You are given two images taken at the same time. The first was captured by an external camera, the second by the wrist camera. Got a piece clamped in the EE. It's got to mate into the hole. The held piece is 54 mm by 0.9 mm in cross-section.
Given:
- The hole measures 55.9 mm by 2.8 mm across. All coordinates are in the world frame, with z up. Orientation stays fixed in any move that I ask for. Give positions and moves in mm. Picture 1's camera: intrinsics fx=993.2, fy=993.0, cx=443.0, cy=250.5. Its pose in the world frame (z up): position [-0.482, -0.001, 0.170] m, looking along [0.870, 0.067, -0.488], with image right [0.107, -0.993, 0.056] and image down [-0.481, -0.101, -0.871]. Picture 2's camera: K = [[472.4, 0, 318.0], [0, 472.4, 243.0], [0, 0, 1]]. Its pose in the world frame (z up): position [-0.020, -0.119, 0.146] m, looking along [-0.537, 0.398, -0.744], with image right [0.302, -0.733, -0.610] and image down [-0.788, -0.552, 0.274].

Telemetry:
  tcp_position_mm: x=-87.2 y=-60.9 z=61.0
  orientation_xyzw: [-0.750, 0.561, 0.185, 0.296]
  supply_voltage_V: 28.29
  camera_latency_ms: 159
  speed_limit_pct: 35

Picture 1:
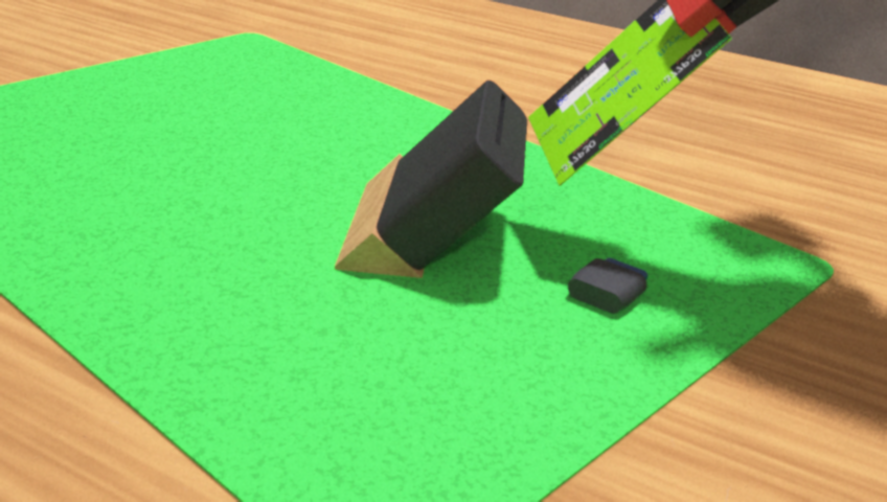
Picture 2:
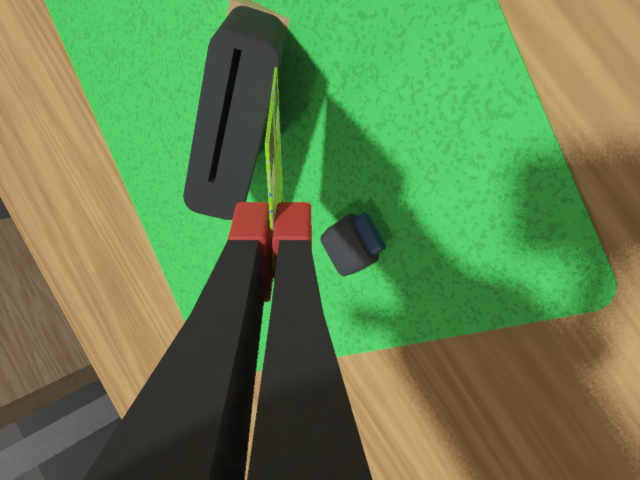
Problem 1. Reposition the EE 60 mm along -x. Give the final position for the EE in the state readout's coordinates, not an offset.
x=-147.2 y=-60.9 z=61.0
